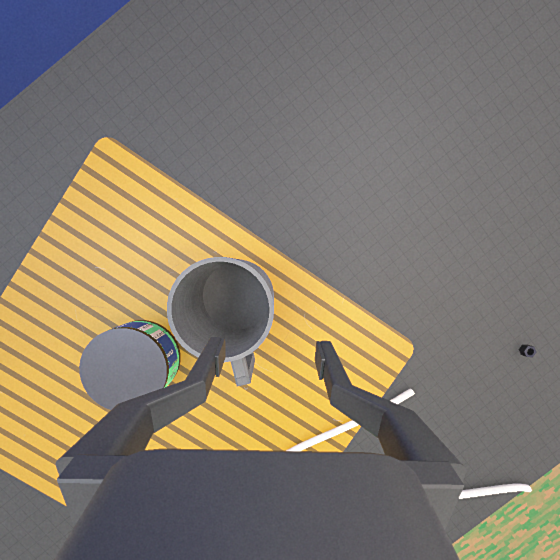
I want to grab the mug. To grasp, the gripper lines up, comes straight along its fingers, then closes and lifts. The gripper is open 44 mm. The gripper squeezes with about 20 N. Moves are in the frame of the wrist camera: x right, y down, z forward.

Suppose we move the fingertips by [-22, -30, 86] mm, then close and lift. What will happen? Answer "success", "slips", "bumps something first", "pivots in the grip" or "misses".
success

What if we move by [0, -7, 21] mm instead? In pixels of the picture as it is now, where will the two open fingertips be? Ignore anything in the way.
[234, 324] and [309, 327]

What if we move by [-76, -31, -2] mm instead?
[66, 284] and [159, 287]

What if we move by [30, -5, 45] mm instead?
[284, 320] and [348, 322]

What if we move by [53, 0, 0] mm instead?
[334, 347] and [422, 350]
